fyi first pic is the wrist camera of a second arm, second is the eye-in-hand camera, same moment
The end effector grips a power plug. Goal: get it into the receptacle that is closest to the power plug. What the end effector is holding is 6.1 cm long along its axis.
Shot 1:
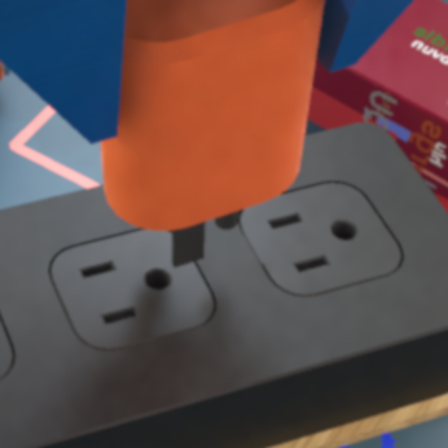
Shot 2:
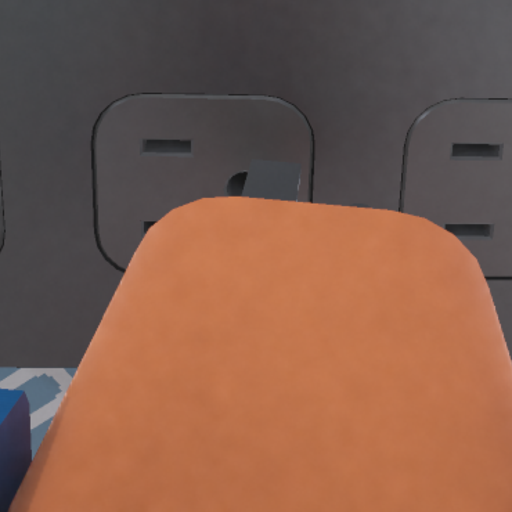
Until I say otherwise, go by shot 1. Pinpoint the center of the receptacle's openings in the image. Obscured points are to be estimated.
(131, 286)

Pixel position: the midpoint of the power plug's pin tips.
(199, 231)

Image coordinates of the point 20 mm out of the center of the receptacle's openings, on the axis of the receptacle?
(140, 221)

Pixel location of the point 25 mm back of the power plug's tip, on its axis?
(202, 145)

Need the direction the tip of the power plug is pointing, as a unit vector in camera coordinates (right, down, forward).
[0.11, 0.52, 0.84]

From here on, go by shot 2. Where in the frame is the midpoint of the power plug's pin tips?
(313, 213)

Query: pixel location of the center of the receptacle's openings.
(203, 189)

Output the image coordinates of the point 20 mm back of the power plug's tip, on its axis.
(305, 313)

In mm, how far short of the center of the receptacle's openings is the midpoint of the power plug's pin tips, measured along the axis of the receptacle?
10 mm

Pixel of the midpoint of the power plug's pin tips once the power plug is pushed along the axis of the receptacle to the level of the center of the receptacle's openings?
(307, 177)

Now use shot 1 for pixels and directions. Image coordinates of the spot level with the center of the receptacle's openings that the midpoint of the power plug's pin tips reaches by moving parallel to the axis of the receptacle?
(193, 262)

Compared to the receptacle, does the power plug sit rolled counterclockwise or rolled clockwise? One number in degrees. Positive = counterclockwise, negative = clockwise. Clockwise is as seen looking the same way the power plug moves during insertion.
-1.1

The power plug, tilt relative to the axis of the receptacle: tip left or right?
right

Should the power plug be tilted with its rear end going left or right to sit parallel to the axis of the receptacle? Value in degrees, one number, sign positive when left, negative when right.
-6.1

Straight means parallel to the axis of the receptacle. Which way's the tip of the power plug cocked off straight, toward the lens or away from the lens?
Away

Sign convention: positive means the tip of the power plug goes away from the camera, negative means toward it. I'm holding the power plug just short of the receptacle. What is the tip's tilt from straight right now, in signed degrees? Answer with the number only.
3.7

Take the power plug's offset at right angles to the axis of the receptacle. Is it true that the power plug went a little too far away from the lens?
Yes

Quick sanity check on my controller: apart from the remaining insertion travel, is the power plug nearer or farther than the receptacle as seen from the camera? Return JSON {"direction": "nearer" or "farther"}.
{"direction": "farther"}

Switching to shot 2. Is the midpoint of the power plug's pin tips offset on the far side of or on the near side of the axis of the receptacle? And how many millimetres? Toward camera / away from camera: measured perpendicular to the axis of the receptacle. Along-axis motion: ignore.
near side, 1 mm

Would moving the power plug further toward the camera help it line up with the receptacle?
No

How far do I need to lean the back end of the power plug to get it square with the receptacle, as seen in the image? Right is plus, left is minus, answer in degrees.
7.2°

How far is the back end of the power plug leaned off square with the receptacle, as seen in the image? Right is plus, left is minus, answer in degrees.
-7.2°
